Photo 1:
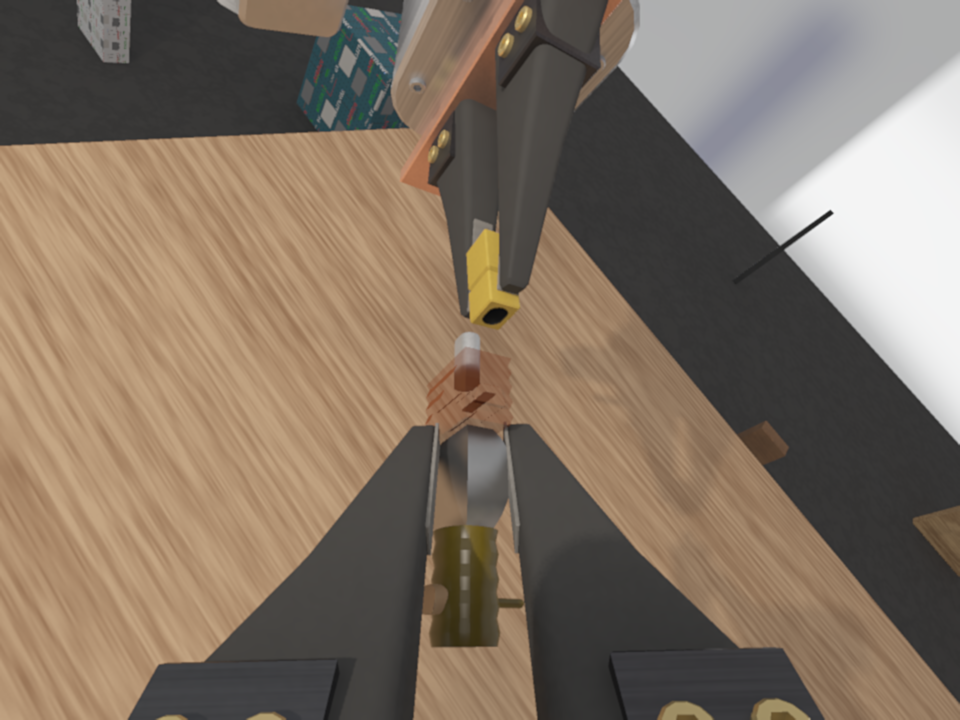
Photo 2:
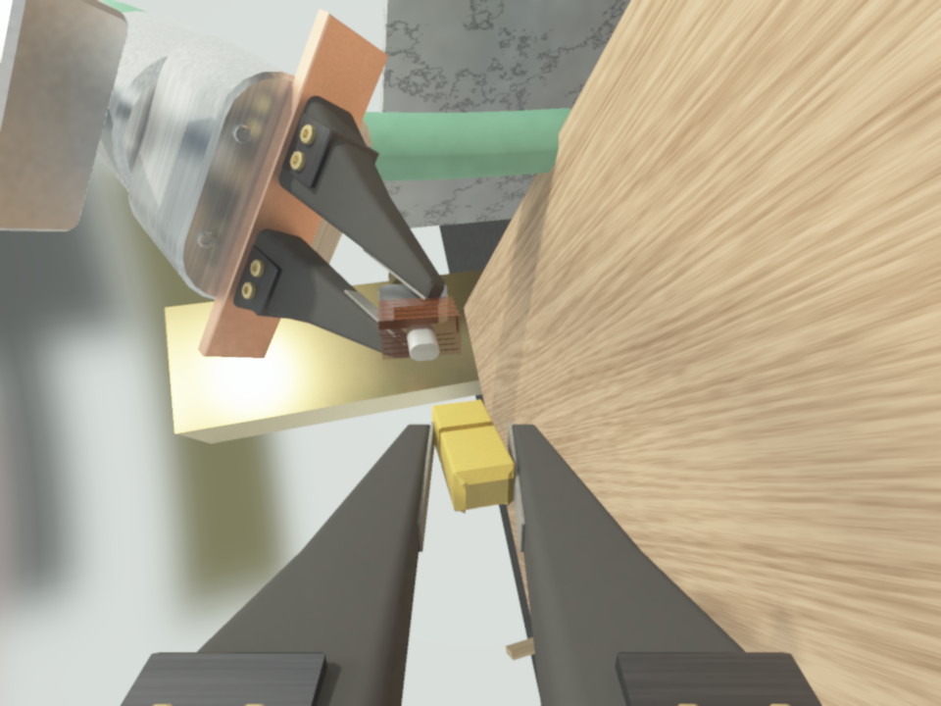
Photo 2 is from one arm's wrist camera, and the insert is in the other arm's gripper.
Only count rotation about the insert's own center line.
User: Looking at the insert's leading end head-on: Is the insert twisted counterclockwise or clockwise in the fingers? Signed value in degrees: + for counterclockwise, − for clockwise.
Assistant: 28
